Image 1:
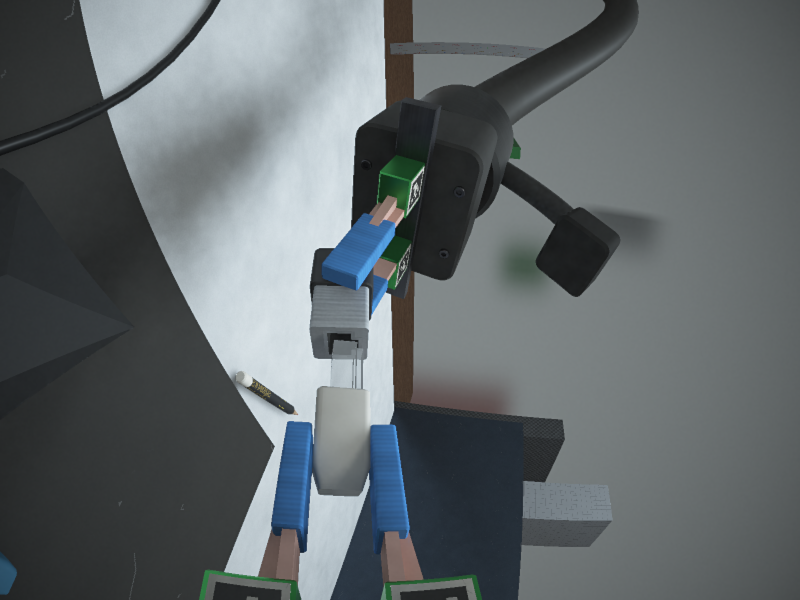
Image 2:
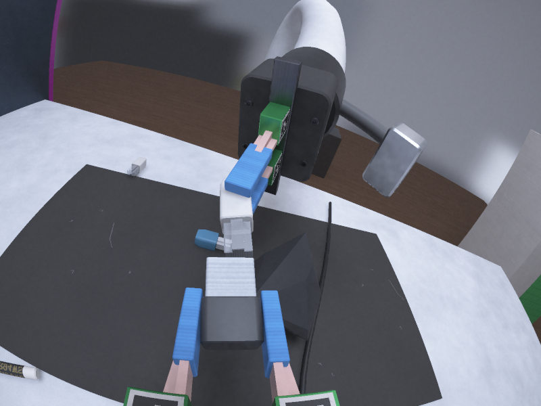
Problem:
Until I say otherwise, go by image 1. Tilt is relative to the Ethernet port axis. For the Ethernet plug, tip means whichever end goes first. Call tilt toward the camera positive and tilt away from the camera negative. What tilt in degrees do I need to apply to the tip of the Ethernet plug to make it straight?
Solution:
-2°
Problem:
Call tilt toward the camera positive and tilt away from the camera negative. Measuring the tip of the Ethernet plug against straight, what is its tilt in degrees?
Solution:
+2°
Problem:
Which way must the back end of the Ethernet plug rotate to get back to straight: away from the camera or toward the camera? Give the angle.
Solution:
Toward the camera, 2°
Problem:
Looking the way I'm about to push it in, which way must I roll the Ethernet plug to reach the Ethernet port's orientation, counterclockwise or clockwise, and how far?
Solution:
Counterclockwise, 6°.
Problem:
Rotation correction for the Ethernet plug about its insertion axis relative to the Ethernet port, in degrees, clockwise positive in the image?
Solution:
-6
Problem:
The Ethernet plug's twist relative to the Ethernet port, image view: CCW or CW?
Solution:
CW
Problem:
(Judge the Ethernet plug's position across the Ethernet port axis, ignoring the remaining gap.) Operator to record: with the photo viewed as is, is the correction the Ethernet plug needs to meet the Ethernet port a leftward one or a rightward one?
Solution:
Leftward
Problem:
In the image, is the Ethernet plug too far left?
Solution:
No
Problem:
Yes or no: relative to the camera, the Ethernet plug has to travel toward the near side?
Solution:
No
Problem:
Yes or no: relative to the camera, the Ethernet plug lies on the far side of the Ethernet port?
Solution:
No
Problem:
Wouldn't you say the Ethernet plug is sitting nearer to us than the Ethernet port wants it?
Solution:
Yes
